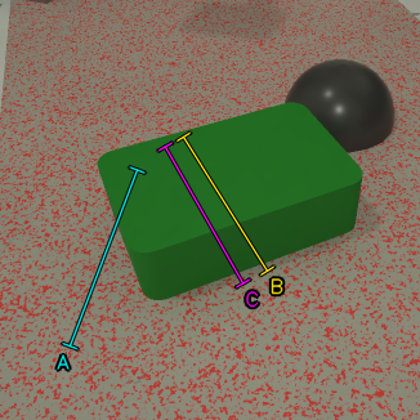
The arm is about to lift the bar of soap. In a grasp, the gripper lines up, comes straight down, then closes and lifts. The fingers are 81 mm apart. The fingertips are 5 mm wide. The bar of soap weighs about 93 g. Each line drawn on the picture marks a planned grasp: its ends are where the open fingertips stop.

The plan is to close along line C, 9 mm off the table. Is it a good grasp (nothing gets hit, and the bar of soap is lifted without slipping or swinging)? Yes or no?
Yes
